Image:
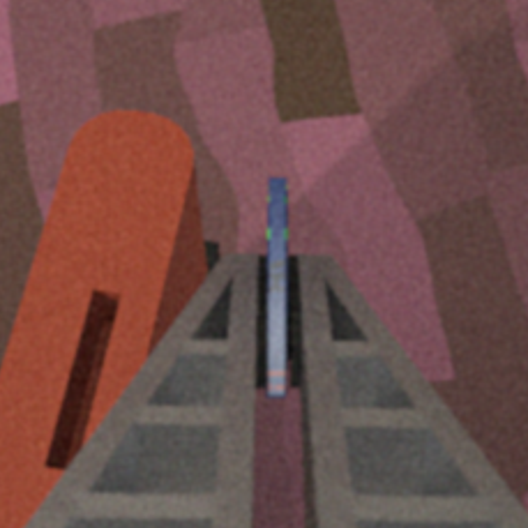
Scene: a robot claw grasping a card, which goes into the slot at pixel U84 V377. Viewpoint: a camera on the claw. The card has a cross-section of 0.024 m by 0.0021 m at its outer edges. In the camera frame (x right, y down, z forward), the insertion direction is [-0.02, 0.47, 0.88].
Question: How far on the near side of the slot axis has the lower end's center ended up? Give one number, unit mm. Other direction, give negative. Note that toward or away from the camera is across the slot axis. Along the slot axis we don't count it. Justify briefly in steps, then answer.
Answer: Lower end at (280, 297), slot at (84, 377)
Gap along the axis ≈ 8.8 mm
Pushed straight in, it lands at (279, 320)
Its miss has a component of 15.4 px to the far side
Scale that way ≈ 6.67 px/mm
Offset = 15.4 / 6.67 = 2.3 mm
Answer: -2.3
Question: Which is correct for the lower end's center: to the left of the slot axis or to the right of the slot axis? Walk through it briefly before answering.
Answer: Lower end at (280, 297), slot at (84, 377)
Gap along the axis ≈ 8.8 mm
Pushed straight in, it lands at (279, 320)
Its miss has a component of 202.5 px right
Scale that way ≈ 7.1 px/mm
Offset = 202.5 / 7.1 = 28.5 mm
Answer: right
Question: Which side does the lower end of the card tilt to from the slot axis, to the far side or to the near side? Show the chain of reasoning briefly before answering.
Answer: If it were straight, the card would be seen about 22° from end-on
It's seen about 2° from end-on
Its back end leans 22 - 2 = 20° to the near side, so its lower end points to the far side
Answer: far side
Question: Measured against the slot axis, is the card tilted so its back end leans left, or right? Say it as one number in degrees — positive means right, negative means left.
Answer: -5
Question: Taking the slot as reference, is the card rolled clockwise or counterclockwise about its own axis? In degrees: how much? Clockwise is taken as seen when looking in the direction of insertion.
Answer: 10° counterclockwise
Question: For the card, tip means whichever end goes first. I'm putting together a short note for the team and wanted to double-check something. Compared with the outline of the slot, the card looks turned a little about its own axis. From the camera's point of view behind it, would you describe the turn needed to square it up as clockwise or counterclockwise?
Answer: Clockwise
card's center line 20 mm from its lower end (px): (278, 290)
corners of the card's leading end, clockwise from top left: (273, 210), (288, 210), (287, 386), (272, 386)
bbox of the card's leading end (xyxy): [272, 210, 288, 386]
